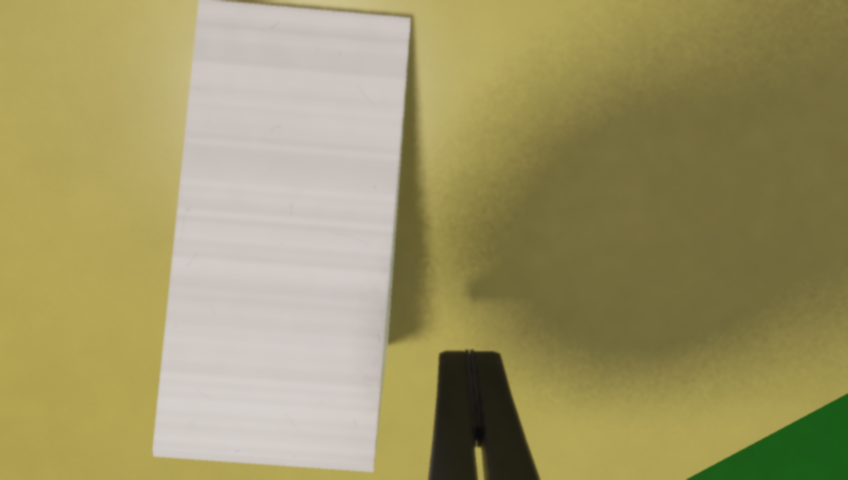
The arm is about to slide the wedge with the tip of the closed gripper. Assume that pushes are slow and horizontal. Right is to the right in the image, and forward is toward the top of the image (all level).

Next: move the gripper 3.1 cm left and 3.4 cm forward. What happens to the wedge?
It slides, and turns counterclockwise by about 25° (seen from above).

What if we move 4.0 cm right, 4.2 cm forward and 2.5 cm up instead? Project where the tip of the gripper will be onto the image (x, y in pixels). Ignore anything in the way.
(705, 248)

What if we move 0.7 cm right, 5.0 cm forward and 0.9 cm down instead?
(505, 148)
